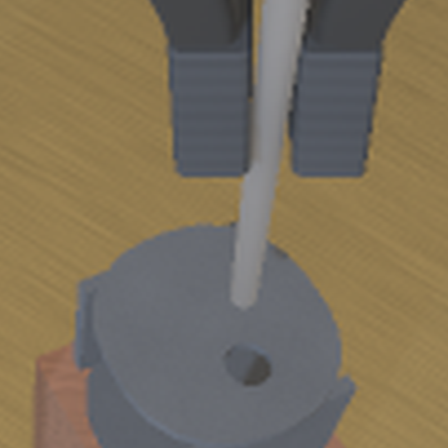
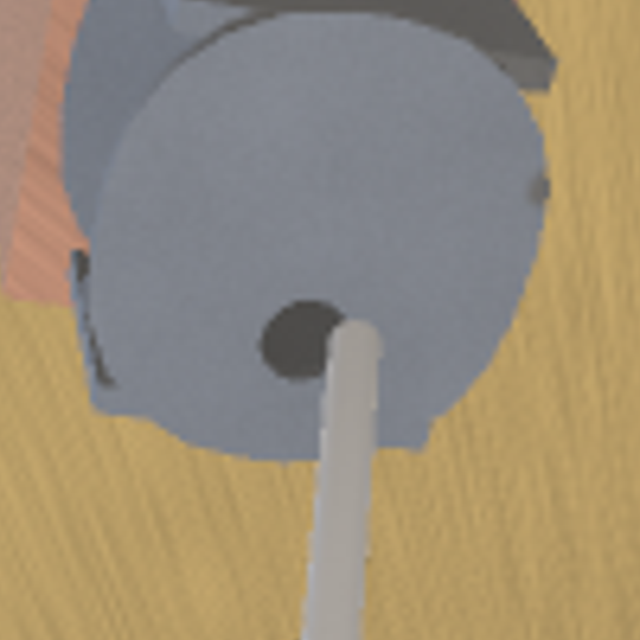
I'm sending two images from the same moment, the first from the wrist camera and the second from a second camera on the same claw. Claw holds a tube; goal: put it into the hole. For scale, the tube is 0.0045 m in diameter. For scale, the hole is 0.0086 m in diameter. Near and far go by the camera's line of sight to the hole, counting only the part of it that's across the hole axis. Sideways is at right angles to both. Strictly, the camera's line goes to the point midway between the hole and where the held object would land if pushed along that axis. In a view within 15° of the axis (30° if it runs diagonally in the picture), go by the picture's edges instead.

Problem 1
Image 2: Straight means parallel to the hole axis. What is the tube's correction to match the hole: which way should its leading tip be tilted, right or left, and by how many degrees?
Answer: Left, 15 degrees

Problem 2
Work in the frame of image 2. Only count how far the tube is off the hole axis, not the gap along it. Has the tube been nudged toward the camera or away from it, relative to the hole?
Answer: Toward it

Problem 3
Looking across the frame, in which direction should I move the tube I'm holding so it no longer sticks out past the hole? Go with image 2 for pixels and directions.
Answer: To the left.
